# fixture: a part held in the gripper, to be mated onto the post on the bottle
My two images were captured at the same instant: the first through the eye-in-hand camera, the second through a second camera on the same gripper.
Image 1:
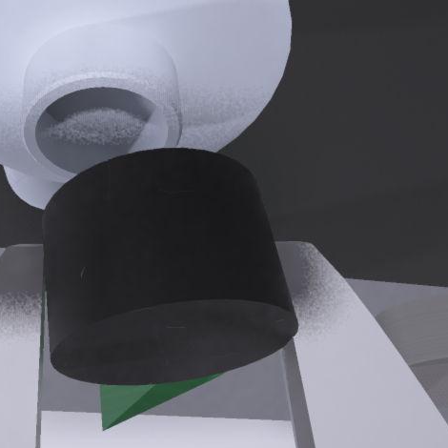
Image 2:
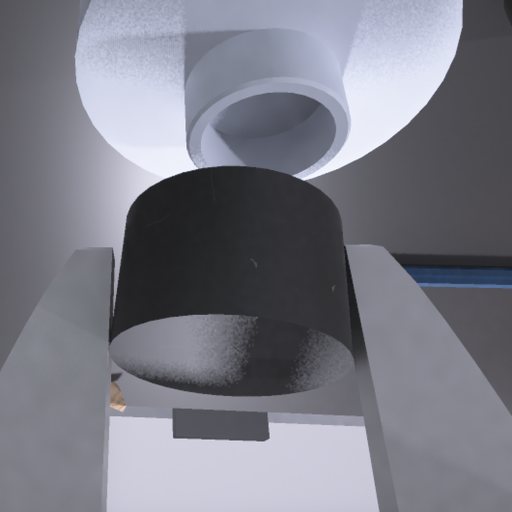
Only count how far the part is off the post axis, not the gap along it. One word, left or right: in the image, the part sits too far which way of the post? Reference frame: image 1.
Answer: right
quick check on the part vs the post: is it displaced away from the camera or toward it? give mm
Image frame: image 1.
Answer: toward the camera, 0.7 mm
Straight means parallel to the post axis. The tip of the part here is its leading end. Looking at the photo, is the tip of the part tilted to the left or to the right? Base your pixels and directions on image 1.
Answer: To the left.
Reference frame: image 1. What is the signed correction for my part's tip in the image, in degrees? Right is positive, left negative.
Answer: 5°
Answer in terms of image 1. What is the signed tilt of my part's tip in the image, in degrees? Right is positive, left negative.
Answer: -5°
